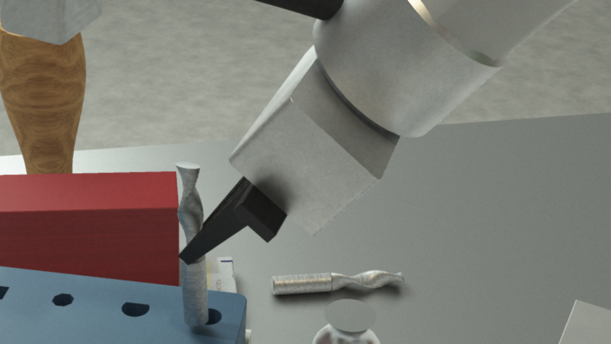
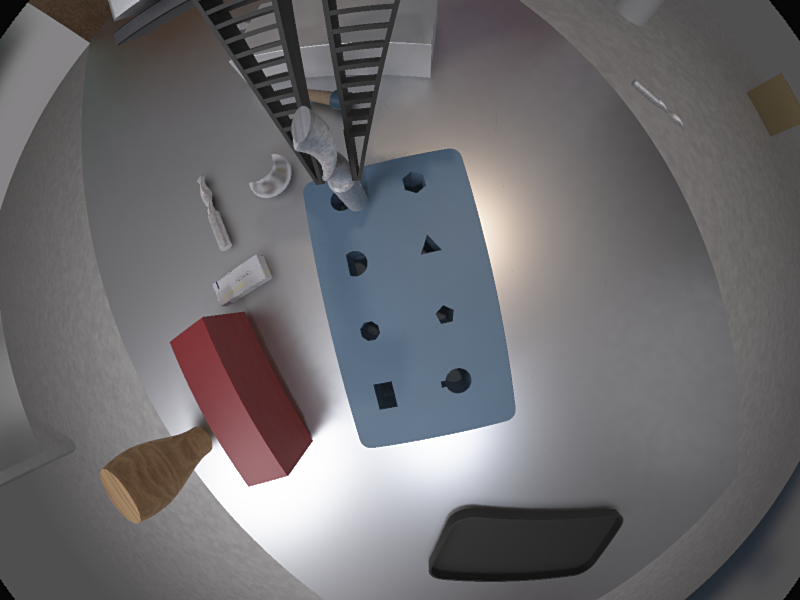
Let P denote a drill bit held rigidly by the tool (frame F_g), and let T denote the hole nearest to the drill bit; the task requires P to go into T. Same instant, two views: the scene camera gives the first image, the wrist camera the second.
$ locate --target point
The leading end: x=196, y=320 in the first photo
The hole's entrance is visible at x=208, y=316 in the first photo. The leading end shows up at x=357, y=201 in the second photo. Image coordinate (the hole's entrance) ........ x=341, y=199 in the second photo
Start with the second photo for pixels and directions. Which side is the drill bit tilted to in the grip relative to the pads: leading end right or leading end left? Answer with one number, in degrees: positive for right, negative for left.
0
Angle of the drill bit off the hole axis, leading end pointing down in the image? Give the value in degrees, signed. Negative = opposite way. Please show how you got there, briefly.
Leading end at x=357, y=201
50 mm back along its center line: x=333, y=168
If it were straight, that would be at x=331, y=162
The difference has a component of 5.8 px down in the image
At about 2.41 px/mm, that's 5.8 / 2.41 = 2.4 mm
Its rear end leans asin(2.4 / 50) = 3° that way, so its leading end points up in the image
Answer: -3
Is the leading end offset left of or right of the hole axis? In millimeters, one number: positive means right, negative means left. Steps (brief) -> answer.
Leading end at x=357, y=201, hole at x=341, y=199
Gap along the axis ≈ 3.5 mm
Pushed straight in, it lands at x=358, y=203
Its miss has a component of 16.9 px right
Scale that way ≈ 1.81 px/mm
Offset = 16.9 / 1.81 = 9.3 mm
Answer: 9.3
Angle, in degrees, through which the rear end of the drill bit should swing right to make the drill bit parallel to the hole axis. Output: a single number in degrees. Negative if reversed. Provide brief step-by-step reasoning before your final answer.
Leading end at x=357, y=201
50 mm back along its center line: x=333, y=168
If it were straight, that would be at x=331, y=162
The difference has a component of 2.9 px right
At about 2.63 px/mm, that's 2.9 / 2.63 = 1.1 mm
Its rear end leans asin(1.1 / 50) = 1° that way, so its leading end points left
Answer: -1
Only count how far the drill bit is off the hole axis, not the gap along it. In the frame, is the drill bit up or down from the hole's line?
It's down from the line in the frame.
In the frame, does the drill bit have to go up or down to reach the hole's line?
It has to go up in the frame.
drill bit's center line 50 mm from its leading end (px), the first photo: x=191, y=233
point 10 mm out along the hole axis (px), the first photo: x=209, y=300
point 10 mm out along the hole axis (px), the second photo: x=337, y=194
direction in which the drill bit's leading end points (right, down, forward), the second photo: [0.04, -0.10, 0.99]
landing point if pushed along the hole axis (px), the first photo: x=196, y=326
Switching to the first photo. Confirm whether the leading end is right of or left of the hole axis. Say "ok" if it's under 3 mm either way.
left
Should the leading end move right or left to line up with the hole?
right
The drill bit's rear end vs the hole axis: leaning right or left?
left
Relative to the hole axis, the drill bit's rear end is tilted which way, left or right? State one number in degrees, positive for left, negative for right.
3
